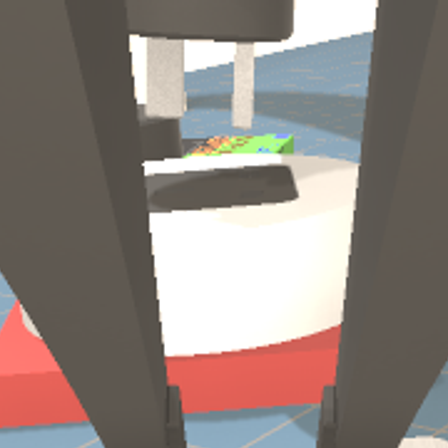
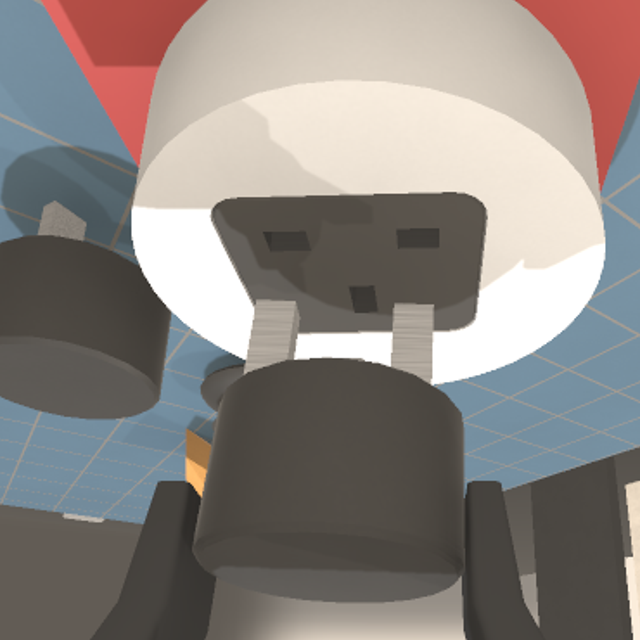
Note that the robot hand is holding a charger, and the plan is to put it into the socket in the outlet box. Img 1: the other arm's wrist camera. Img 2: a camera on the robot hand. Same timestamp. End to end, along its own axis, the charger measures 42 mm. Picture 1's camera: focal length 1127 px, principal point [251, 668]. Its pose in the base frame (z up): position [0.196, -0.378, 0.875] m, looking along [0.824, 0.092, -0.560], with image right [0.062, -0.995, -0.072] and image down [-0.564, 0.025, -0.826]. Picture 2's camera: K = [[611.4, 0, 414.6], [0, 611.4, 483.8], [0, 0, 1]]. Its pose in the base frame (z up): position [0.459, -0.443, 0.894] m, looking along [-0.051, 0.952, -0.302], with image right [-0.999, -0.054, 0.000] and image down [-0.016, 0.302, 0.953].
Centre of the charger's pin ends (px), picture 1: [199, 119]
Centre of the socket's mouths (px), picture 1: [207, 187]
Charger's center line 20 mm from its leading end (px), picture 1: [201, 13]
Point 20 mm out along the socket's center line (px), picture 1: [198, 88]
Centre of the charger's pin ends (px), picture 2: [351, 344]
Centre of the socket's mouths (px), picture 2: [359, 275]
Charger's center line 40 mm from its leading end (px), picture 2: [332, 562]
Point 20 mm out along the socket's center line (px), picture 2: [356, 373]
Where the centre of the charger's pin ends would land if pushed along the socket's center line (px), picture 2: [354, 277]
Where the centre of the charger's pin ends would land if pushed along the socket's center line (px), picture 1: [205, 186]

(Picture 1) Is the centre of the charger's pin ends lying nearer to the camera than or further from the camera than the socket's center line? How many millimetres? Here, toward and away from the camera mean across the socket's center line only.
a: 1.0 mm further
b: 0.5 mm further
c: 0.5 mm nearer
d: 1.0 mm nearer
a

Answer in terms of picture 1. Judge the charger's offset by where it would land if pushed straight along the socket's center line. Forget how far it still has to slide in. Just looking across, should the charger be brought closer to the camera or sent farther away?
closer

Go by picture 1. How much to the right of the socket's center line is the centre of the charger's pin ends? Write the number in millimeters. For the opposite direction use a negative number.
-0.5

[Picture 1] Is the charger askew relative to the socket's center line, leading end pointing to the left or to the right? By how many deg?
Left, 7°

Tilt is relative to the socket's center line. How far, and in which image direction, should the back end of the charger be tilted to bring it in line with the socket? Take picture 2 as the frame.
3° to the right

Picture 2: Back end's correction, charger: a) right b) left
a
